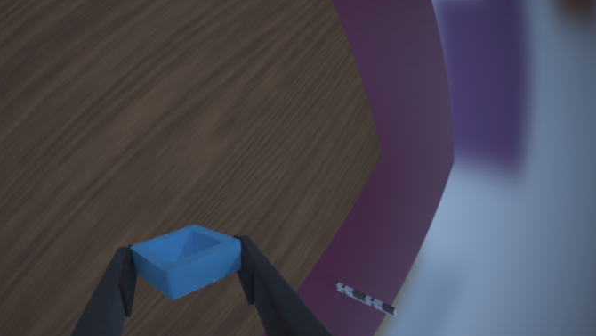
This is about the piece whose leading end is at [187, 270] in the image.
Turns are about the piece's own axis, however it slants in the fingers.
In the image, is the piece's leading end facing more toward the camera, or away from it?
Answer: Away
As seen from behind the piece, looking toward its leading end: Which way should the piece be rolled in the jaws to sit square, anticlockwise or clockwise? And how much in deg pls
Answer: Clockwise, 29°
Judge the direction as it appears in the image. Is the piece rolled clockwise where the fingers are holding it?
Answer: No
